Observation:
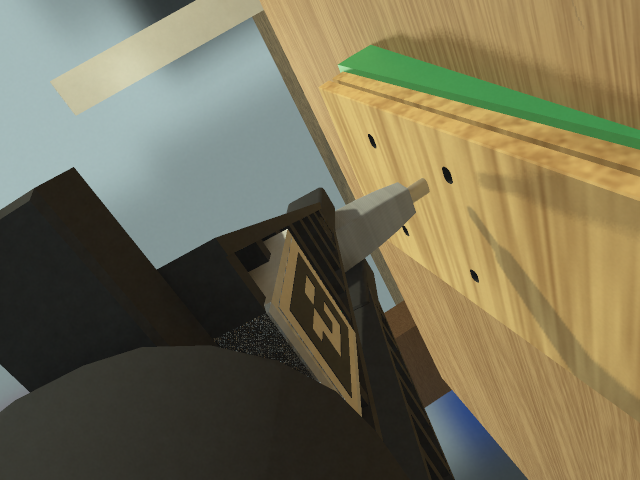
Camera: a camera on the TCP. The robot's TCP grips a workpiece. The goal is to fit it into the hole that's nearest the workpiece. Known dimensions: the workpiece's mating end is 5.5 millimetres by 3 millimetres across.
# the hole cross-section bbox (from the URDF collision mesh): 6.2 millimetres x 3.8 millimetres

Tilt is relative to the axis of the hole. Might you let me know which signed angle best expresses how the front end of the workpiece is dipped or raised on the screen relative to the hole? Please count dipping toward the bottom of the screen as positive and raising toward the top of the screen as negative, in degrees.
+2.7°

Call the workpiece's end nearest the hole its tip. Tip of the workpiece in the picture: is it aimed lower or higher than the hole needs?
lower

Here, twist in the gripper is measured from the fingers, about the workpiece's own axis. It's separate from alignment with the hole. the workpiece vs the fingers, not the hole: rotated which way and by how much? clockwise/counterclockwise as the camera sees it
clockwise, 16.9°

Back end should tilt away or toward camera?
toward

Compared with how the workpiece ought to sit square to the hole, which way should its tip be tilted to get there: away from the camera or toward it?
Away from the camera

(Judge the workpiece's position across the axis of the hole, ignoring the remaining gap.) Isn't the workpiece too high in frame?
Yes

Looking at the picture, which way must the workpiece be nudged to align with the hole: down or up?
Down

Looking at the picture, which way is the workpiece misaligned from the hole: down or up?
Up

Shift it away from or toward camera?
Toward

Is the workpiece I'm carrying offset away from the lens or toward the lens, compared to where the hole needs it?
It's offset away from the lens.
